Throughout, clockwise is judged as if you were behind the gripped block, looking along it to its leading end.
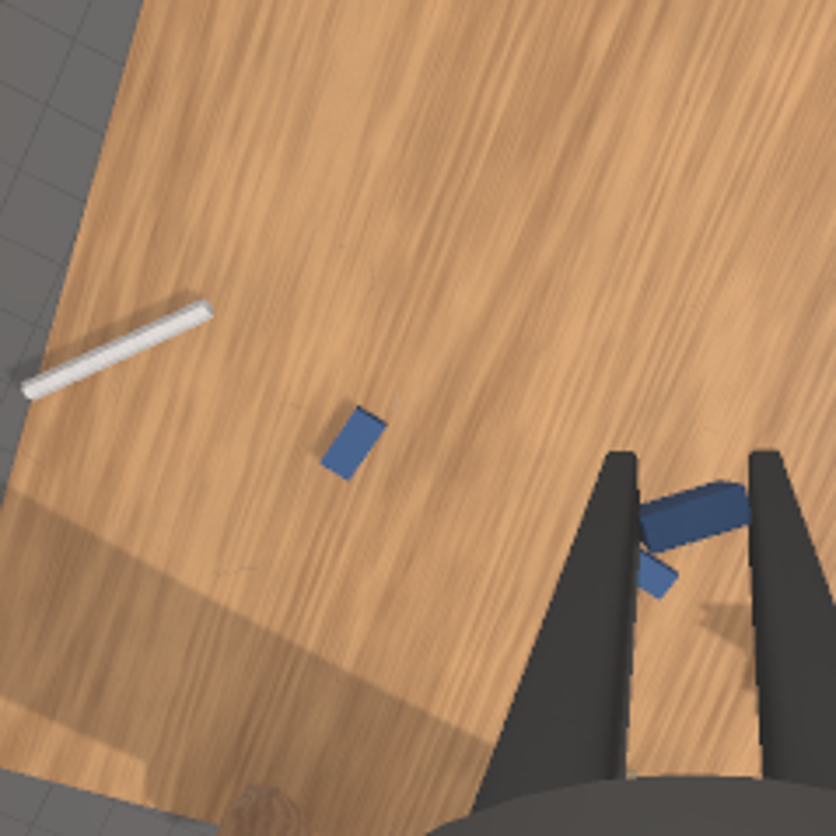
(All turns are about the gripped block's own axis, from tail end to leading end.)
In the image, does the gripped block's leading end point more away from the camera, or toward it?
away

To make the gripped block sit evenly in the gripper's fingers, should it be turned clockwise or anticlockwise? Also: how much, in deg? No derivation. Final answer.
16.2° clockwise

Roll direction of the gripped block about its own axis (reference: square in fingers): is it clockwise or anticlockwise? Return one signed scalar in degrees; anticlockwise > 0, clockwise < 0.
16.2
